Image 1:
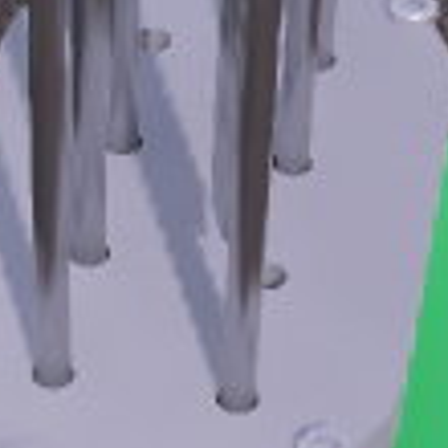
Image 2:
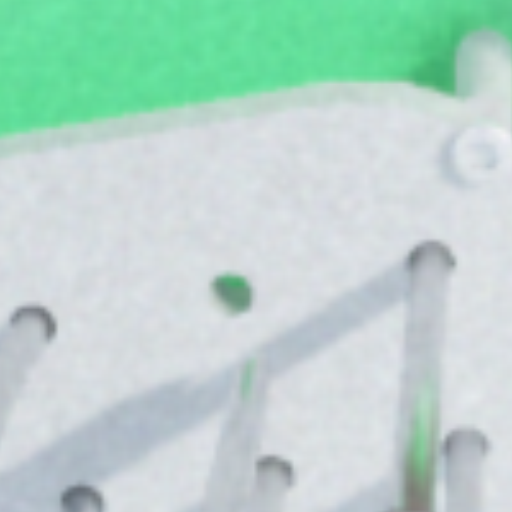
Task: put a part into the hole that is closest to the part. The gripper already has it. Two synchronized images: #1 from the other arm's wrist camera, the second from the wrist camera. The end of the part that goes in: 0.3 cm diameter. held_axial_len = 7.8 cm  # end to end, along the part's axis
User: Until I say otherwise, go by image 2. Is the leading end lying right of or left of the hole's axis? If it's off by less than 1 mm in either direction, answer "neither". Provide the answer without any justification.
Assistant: right
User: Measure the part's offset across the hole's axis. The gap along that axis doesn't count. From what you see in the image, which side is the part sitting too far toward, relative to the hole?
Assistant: The right
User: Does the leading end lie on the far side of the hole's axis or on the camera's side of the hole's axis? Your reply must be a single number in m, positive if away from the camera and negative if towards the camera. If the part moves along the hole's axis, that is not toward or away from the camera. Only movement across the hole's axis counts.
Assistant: 0.0021
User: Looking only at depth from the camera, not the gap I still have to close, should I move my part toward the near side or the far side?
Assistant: Toward the near side.
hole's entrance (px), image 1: (266, 276)
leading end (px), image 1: (226, 241)
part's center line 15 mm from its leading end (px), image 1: (233, 99)
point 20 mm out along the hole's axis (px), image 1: (278, 90)
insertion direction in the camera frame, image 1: [0.00, 0.62, 0.78]
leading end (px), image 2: (260, 356)
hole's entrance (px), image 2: (230, 294)
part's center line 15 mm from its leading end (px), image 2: (241, 436)
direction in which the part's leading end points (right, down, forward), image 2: [0.02, -0.45, 0.89]
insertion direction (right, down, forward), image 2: [0.02, -0.45, 0.89]
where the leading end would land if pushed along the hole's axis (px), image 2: (267, 331)
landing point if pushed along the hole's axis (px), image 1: (223, 287)
